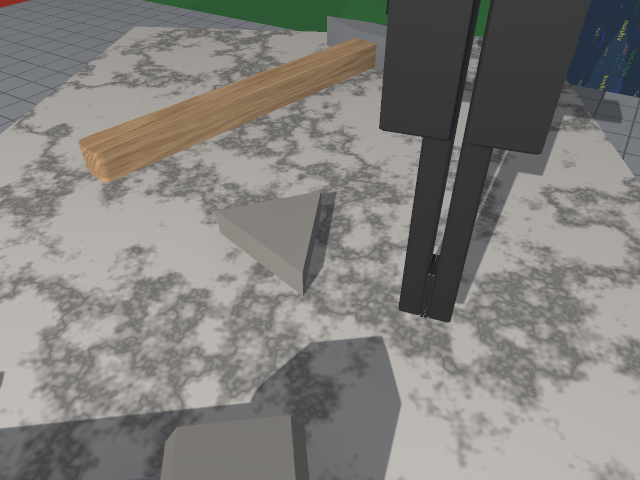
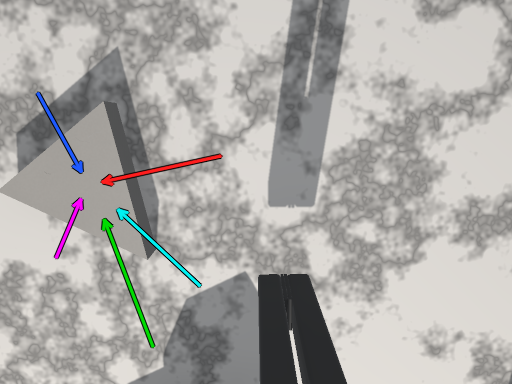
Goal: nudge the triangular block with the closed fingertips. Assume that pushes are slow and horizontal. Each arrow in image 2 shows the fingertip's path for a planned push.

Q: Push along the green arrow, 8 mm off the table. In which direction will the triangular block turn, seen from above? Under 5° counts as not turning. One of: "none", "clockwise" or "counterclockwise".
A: counterclockwise
